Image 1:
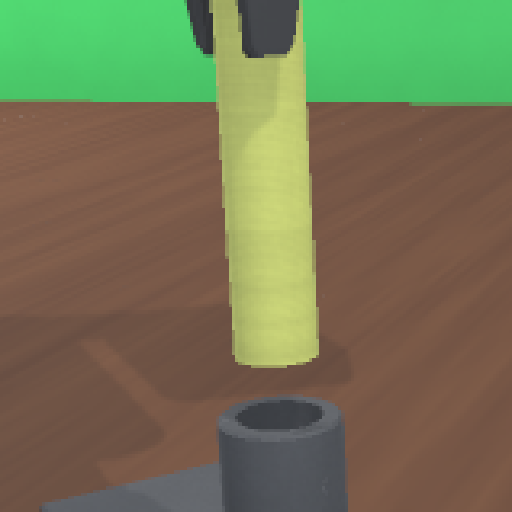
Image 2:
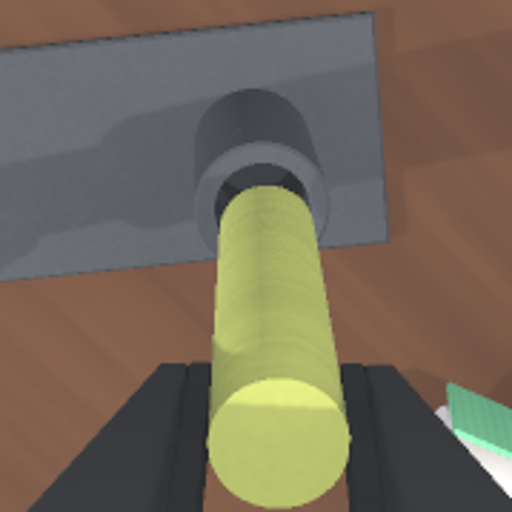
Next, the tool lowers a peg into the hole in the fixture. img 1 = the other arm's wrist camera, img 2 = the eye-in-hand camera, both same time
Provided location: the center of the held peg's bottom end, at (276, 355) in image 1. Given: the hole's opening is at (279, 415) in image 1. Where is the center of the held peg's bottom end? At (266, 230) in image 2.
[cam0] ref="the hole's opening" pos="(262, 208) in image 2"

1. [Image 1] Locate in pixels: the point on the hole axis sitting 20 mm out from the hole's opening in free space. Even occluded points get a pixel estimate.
(269, 253)
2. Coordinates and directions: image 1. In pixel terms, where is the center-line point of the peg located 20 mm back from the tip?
(266, 187)
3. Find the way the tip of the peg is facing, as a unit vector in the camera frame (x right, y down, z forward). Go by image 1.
[0.04, 0.96, 0.28]
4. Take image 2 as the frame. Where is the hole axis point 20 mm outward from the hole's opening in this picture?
(272, 272)
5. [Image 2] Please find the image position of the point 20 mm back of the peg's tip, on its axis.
(270, 297)
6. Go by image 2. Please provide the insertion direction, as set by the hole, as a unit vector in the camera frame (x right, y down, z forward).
[-0.04, -0.28, 0.96]
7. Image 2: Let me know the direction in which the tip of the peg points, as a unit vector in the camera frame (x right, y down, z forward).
[0.00, -0.27, 0.96]
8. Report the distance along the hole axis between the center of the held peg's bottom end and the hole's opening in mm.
7.6 mm
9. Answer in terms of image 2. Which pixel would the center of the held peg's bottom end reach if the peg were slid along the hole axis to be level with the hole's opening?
(263, 208)
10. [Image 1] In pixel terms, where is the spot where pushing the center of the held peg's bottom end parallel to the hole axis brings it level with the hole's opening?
(280, 415)
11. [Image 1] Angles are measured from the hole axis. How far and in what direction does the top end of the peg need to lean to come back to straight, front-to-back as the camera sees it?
2° toward the camera
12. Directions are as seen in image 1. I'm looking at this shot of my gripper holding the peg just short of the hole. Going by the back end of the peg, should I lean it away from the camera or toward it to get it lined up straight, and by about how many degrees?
Toward the camera, 2°
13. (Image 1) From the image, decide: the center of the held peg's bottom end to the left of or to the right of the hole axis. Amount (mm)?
Right, 0.1 mm
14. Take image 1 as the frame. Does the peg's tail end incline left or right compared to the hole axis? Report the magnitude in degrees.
0 deg
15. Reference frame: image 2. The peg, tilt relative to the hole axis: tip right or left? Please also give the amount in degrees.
Right, 2 deg
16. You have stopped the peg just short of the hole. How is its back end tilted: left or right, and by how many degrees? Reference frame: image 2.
Left, 2°
